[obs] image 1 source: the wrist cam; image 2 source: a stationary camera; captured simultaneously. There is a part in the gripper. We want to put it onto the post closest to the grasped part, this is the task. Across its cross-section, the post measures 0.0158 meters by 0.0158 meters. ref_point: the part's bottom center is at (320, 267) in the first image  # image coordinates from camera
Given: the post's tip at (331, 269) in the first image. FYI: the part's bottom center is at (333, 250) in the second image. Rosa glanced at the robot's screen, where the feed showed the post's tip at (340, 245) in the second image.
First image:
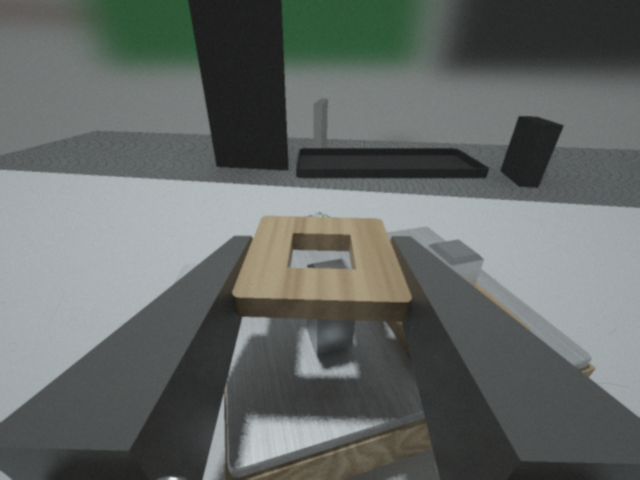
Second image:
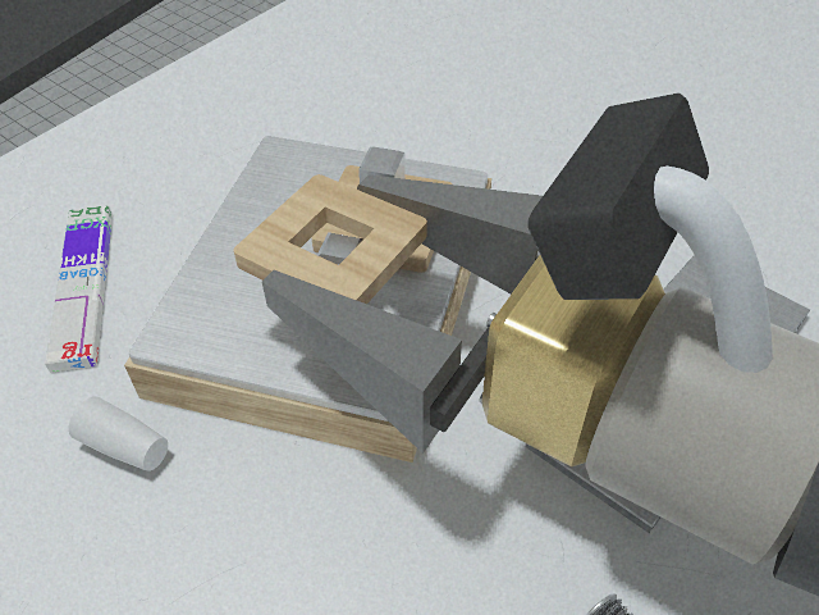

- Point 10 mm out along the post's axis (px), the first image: (332, 247)
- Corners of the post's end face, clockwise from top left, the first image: (312, 263), (341, 258), (352, 276), (321, 282)
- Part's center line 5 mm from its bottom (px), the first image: (321, 256)
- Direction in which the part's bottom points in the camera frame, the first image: [-0.01, 0.86, 0.50]
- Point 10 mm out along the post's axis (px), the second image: (338, 226)
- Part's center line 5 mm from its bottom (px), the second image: (332, 241)
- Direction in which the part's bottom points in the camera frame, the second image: [0.01, 0.67, 0.75]
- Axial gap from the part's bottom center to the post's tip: 0.7 mm
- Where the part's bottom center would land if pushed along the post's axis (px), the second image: (333, 252)
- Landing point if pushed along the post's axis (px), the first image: (320, 268)
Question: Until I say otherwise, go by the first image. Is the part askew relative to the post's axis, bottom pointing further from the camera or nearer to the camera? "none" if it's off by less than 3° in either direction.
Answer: none
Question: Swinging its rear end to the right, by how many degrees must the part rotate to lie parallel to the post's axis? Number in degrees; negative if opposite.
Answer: -1
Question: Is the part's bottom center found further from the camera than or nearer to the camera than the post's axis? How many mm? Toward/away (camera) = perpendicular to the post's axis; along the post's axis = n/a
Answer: 0.2 mm further
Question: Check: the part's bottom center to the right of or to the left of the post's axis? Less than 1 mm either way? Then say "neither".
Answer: Left
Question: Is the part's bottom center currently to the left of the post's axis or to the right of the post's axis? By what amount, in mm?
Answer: 4.1 mm left
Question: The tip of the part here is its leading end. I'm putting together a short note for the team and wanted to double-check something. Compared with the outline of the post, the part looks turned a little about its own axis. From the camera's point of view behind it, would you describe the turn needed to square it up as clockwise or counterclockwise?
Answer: Counterclockwise
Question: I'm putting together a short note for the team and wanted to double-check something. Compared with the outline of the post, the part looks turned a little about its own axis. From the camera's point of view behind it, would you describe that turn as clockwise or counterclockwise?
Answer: Clockwise
